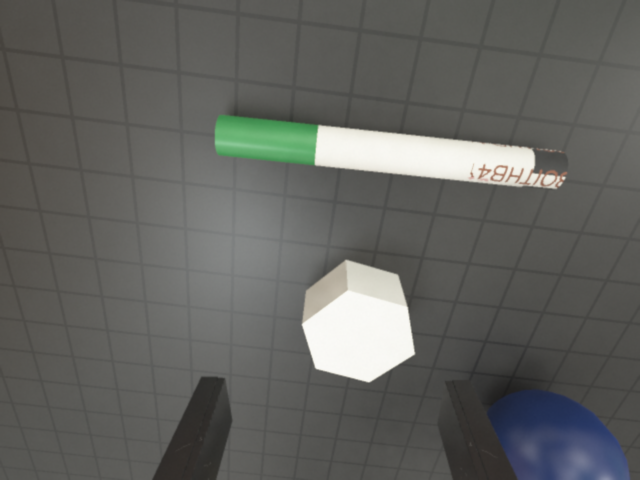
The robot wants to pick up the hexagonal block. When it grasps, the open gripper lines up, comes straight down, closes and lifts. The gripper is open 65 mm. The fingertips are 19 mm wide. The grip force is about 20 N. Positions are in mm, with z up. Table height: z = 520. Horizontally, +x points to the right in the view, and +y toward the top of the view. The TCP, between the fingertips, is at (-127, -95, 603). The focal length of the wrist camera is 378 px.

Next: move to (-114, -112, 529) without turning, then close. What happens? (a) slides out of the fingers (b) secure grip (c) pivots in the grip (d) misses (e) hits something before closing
b

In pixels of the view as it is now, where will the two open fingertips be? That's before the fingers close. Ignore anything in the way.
(293, 302) and (423, 303)

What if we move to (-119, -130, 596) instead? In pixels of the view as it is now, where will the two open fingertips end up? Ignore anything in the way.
(264, 450) and (442, 454)
